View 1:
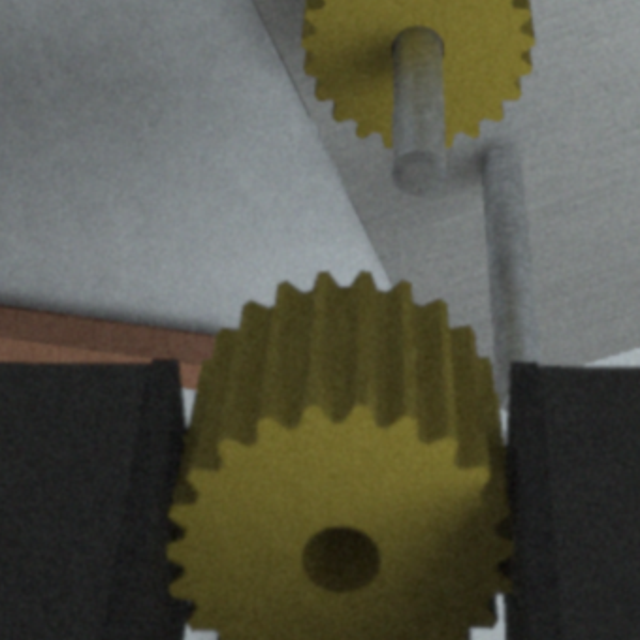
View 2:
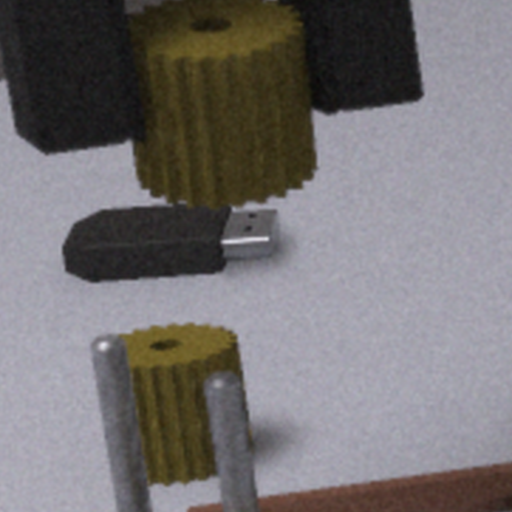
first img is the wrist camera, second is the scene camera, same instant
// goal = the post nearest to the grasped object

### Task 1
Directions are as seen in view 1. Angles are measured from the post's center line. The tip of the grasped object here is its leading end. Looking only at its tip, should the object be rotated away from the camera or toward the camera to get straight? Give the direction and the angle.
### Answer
Toward the camera, 9.7°

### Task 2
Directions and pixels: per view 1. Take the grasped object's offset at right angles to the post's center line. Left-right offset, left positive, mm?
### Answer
6.4 mm

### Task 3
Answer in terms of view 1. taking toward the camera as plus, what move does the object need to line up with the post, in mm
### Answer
+5.6 mm

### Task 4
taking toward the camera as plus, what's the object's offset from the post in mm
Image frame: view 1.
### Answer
-5.6 mm
